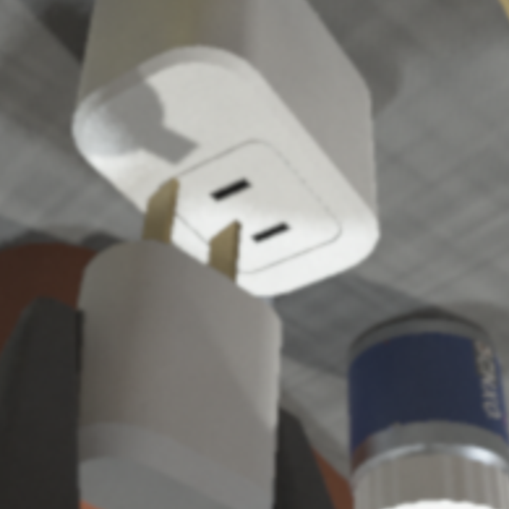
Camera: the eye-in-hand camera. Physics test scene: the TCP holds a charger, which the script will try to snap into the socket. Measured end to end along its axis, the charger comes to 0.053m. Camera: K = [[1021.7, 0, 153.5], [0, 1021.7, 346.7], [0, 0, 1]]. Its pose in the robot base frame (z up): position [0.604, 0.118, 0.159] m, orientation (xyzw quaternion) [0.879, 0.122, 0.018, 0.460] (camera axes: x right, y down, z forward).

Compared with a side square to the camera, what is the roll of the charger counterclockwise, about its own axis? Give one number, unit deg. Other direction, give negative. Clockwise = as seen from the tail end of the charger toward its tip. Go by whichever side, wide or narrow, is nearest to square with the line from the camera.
-35

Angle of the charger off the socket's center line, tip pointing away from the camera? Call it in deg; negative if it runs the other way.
2

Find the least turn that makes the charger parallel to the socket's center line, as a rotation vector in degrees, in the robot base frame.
[2, 2, 0]

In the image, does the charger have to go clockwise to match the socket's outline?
Yes.

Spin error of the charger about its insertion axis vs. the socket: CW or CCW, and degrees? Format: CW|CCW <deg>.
CCW 15

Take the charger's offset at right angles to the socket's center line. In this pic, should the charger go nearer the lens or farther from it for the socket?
Farther

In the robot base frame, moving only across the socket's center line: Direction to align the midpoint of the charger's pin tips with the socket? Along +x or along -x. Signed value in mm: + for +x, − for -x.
12

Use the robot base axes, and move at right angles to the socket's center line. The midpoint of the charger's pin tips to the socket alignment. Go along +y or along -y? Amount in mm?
10 mm -y

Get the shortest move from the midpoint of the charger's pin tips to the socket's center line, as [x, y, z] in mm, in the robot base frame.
[12.0, -10.1, 0.0]

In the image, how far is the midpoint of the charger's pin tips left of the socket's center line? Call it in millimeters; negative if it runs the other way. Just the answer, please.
9
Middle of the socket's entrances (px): [250, 212]
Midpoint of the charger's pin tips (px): [195, 209]
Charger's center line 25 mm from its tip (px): [180, 332]
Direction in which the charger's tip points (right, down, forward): [0.11, -0.79, 0.61]
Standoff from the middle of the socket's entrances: 12 mm
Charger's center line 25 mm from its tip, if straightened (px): [185, 337]
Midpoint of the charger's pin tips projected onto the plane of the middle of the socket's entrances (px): [199, 155]
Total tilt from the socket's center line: 3°
